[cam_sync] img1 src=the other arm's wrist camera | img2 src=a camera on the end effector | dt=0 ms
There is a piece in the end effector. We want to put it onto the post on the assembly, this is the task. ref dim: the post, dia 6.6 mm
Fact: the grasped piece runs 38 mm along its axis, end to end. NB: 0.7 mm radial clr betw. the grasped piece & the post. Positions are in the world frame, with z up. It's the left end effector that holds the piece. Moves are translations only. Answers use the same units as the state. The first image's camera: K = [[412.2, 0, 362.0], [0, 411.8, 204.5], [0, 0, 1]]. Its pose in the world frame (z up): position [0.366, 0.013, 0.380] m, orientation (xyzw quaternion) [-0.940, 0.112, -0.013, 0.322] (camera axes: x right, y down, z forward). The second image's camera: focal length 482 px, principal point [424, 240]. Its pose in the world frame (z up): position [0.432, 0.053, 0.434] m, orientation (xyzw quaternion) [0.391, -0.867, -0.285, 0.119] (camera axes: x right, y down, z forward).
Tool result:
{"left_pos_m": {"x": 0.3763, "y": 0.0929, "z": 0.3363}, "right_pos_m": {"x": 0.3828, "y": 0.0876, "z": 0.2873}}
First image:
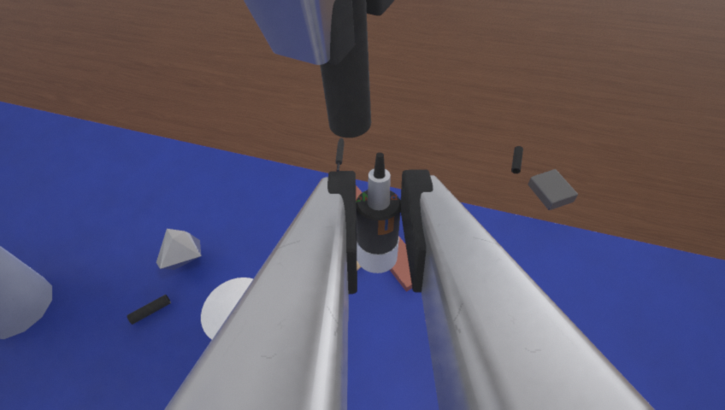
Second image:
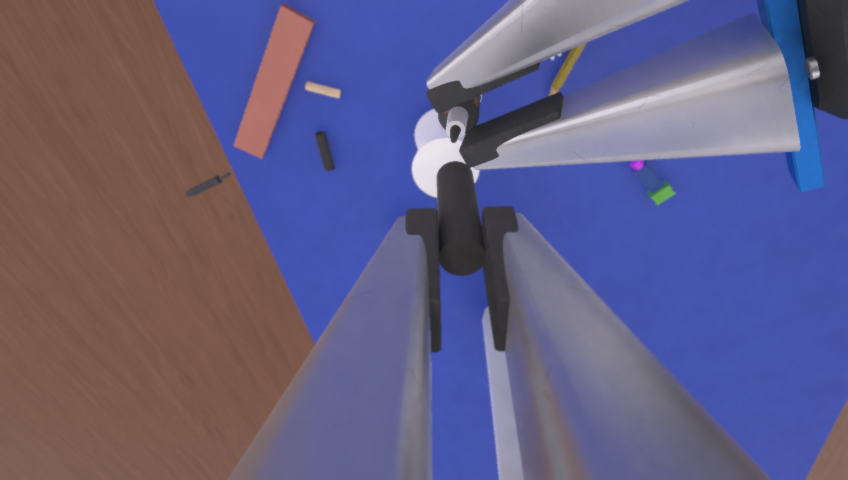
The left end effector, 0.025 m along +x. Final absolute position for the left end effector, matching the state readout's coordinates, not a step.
{"x": 0.4013, "y": 0.0929, "z": 0.3363}

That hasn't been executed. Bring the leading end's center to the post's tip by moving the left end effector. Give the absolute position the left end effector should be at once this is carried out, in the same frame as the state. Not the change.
{"x": 0.3826, "y": 0.0877, "z": 0.3287}
